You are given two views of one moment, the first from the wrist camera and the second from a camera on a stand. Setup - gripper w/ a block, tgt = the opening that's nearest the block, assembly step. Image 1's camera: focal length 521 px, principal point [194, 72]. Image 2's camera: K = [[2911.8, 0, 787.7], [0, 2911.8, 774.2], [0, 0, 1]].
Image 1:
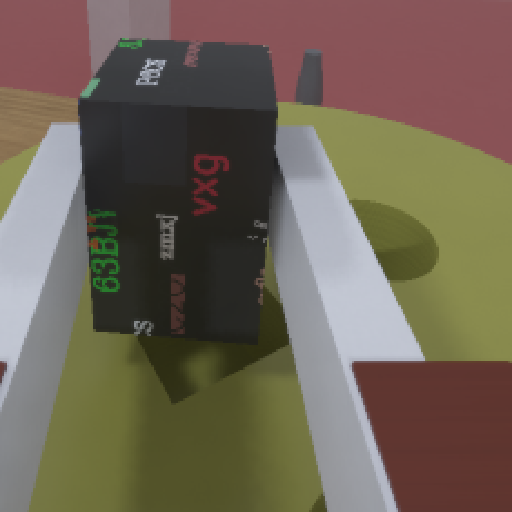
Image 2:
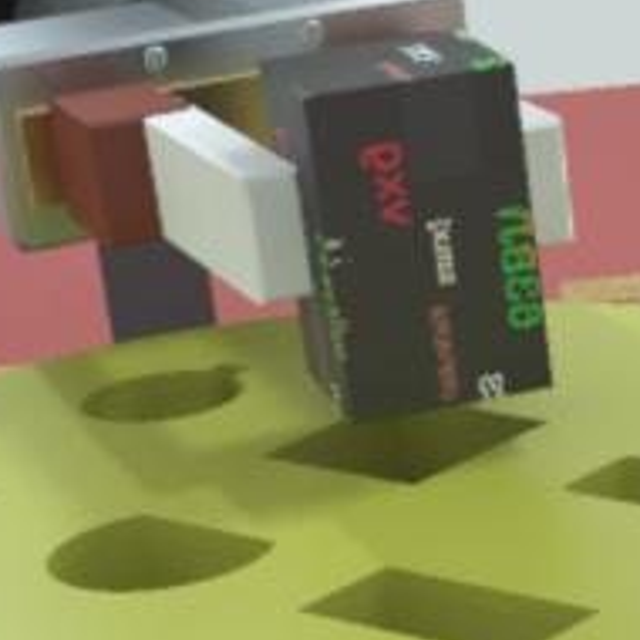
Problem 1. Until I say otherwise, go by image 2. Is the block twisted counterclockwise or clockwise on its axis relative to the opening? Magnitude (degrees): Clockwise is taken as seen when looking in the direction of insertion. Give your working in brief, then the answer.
Across its leading end, its midline runs from [329, 398] to [524, 361]
Matched to the opening, that would run from [359, 410] to [493, 350]
So it's rolled about 34° clockwise
Final answer: 34 degrees clockwise
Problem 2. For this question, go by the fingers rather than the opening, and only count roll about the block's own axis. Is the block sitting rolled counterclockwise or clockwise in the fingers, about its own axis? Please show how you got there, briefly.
Across its leading end, its midline runs from [329, 398] to [524, 361]
Square in the fingers, that would run from [332, 400] to [521, 358]
So it's rolled about 6° clockwise
Final answer: clockwise
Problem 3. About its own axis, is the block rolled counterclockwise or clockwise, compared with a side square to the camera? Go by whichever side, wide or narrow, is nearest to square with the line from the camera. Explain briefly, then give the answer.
Across its leading end, its midline runs from [329, 398] to [524, 361]
Square to the camera, that would run from [326, 392] to [528, 367]
So it's rolled about 12° counterclockwise
Final answer: counterclockwise
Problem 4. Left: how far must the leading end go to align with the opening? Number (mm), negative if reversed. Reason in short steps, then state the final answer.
Leading end at [428, 379], opening at [405, 438]
Gap along the axis ≈ 10.7 mm
Pushed straight in, it lands at [434, 433]
Its miss has a component of 30.0 px right
Scale that way ≈ 5.32 px/mm
Offset = 30.0 / 5.32 = 5.6 mm
Final answer: 5.6
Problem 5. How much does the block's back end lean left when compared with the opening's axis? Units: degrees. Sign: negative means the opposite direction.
1
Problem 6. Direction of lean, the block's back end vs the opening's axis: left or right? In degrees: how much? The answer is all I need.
1 degree left
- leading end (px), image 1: [183, 277]
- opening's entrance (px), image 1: [204, 310]
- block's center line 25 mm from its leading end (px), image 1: [184, 198]
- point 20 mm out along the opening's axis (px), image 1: [205, 251]
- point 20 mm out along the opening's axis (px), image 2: [391, 336]
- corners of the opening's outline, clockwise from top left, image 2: [258, 456], [397, 396], [550, 421], [413, 485]
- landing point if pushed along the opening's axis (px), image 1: [183, 308]
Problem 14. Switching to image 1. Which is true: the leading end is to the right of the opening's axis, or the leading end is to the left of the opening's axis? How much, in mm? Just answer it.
5.7 mm left
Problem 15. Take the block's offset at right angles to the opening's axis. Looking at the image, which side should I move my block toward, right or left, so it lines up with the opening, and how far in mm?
Right, 5.7 mm
